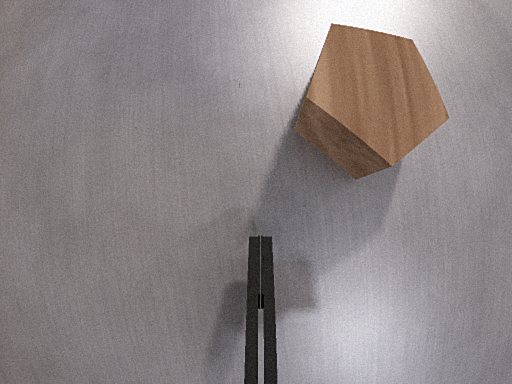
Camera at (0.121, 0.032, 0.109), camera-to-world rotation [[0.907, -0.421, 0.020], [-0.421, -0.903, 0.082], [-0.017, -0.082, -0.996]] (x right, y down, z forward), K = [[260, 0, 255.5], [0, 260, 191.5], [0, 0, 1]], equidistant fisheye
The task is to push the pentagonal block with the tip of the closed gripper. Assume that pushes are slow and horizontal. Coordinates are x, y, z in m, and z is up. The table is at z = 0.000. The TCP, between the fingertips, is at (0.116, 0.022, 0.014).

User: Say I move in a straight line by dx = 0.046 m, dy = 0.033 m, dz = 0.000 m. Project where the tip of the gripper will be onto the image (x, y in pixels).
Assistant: (330, 116)

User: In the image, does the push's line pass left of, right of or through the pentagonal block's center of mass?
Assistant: Left of it

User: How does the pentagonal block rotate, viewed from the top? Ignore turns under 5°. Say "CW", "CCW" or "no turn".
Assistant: CW
